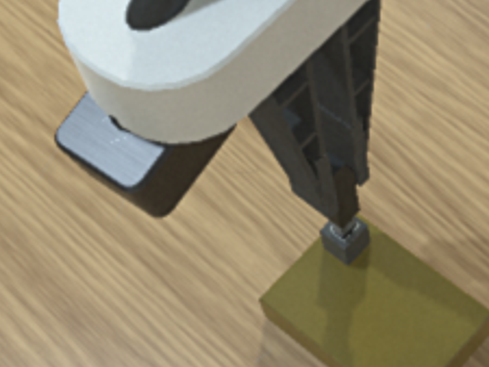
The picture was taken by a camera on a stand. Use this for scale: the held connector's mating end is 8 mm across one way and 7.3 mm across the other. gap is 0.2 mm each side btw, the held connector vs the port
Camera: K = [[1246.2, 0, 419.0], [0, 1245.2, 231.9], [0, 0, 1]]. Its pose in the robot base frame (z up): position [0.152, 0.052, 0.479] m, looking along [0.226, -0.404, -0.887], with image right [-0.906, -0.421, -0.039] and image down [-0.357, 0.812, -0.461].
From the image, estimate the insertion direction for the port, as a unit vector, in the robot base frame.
[0.00, 0.00, -1.00]

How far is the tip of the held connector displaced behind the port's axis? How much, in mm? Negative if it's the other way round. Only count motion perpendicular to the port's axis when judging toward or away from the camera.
0

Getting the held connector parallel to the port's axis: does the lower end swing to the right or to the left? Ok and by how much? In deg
0°

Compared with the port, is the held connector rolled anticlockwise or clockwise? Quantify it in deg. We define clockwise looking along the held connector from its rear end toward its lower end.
Unclear from this view: probably between 12° clockwise and 18° anticlockwise. A closer look or another angle would help.

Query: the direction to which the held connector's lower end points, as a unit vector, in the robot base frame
[0.00, 0.00, -1.00]

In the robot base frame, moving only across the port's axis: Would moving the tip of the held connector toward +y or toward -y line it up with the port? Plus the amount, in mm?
0 mm
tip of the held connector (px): [342, 225]
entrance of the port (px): [343, 227]
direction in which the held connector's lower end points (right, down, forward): [0.04, 0.46, 0.89]
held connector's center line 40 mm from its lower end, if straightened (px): [332, 175]
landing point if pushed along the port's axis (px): [343, 227]
